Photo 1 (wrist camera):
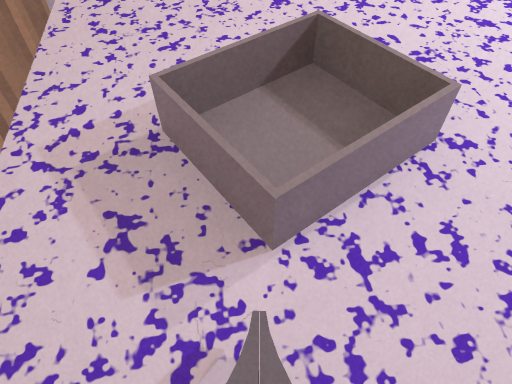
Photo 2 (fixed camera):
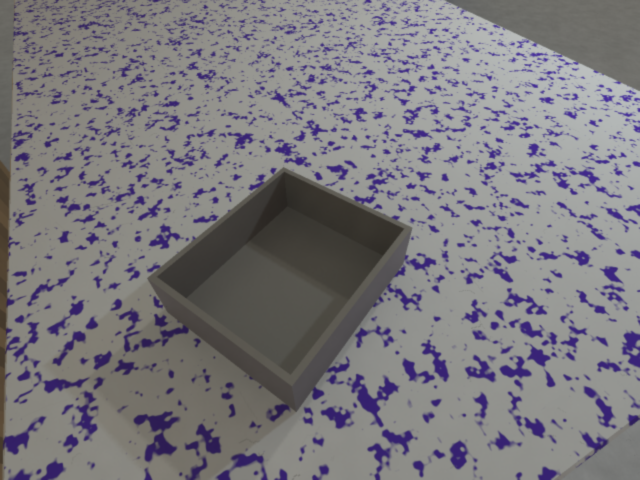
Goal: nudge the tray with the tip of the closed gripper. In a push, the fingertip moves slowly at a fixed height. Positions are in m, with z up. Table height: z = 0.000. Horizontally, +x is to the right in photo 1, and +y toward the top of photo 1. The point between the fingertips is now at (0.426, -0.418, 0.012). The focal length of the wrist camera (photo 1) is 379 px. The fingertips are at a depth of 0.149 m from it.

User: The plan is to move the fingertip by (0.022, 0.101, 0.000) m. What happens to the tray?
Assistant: It slides along with almost no turn.

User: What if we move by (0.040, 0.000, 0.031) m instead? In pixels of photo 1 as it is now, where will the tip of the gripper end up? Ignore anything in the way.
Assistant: (380, 280)

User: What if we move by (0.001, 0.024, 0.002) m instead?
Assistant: (261, 259)
